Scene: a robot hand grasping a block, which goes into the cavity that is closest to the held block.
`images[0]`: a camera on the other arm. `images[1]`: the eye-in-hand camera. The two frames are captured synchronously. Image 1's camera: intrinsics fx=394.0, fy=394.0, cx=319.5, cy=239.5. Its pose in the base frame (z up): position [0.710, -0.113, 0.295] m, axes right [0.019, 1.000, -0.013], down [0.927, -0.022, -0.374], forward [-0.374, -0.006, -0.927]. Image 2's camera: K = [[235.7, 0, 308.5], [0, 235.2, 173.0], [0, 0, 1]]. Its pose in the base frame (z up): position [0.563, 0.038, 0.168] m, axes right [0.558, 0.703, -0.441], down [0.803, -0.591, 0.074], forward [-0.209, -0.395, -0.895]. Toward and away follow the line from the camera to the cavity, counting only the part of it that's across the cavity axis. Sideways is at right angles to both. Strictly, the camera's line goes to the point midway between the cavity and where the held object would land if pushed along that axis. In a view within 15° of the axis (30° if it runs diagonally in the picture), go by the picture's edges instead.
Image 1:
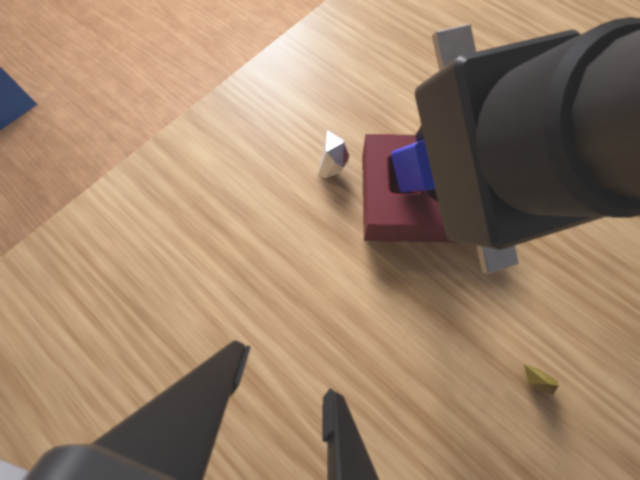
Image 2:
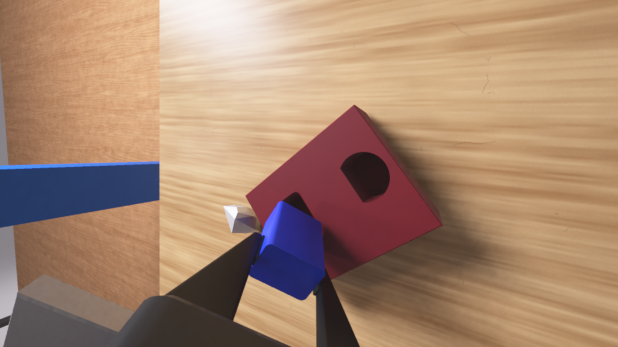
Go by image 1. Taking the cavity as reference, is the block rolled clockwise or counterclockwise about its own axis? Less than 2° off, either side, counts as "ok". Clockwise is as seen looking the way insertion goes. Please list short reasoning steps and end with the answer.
Across its leading end, its midline runs from [403, 148] to [413, 189]
Matched to the cavity, that would run from [410, 147] to [407, 189]
So it's rolled about 19° counterclockwise
Final answer: Counterclockwise

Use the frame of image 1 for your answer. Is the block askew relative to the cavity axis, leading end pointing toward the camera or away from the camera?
Away

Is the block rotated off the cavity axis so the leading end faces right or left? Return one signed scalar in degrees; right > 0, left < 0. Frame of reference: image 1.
-19
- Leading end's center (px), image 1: [408, 168]
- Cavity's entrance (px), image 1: [403, 174]
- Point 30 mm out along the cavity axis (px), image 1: [411, 151]
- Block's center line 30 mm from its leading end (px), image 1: [426, 165]
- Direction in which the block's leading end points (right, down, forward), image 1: [-0.17, -0.09, 0.98]
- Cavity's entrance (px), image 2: [297, 221]
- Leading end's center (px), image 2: [293, 224]
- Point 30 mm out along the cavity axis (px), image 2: [271, 234]
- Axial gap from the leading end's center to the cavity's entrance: 9.1 mm
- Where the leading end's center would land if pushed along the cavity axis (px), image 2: [300, 220]
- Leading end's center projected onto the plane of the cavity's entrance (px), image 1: [406, 175]

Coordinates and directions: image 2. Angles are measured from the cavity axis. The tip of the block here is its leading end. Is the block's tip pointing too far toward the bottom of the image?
No

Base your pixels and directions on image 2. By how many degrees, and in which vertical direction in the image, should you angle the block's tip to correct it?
25° down

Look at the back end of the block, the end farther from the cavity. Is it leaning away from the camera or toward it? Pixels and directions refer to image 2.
Toward it
